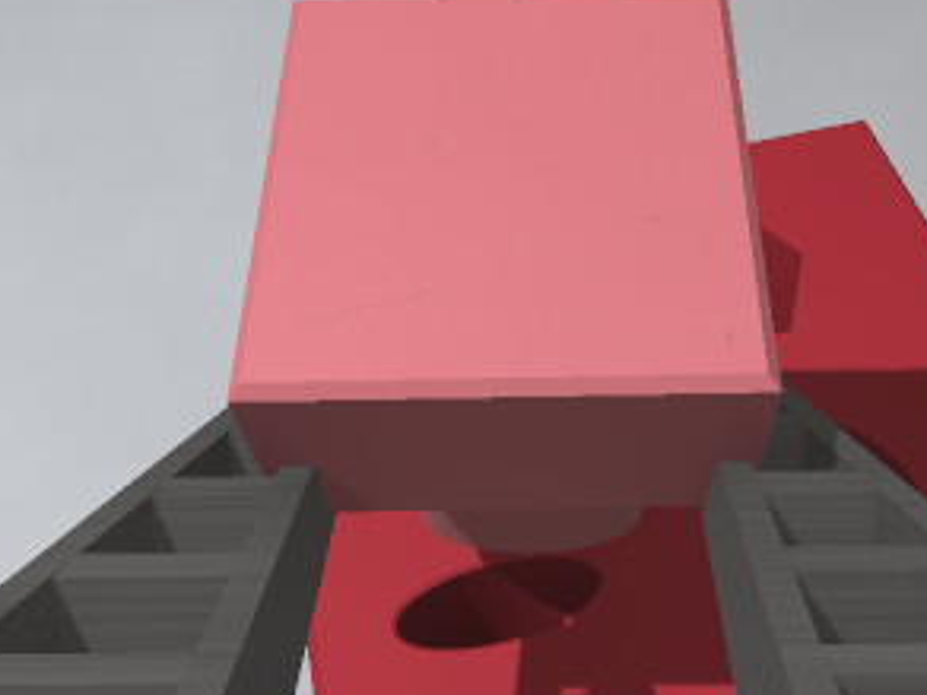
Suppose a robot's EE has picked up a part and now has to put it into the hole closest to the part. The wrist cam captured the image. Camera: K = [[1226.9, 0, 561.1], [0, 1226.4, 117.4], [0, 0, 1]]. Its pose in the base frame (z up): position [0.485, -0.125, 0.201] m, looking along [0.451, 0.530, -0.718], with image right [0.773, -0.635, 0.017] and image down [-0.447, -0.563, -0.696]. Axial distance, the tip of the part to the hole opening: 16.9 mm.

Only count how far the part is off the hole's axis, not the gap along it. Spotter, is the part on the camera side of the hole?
No
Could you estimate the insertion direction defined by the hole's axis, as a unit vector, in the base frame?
[0.00, 0.00, -1.00]
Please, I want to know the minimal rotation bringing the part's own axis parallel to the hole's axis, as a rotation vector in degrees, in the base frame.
[-3, 5, 0]
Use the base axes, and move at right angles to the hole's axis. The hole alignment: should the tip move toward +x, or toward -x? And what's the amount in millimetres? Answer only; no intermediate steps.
6.2 mm -x
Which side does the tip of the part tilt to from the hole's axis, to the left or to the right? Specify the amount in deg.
1.7° right
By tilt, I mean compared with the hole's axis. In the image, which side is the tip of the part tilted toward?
Right
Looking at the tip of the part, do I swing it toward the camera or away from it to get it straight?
Toward
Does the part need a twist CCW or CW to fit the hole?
It needs a 14.4° twist CCW.
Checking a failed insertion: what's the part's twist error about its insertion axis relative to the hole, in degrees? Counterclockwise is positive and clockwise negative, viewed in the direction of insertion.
-14.4°
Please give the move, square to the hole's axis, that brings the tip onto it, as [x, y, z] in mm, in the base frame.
[-6.2, -0.6, 0.0]
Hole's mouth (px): [499, 600]
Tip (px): [532, 512]
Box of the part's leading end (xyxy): [426, 473, 639, 552]
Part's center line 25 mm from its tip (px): [526, 430]
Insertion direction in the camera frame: [-0.02, 0.70, 0.72]
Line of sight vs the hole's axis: 22.7°
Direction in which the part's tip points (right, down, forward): [0.01, 0.62, 0.78]
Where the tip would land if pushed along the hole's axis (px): [532, 568]
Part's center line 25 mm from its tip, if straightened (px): [532, 410]
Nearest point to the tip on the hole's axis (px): [496, 544]
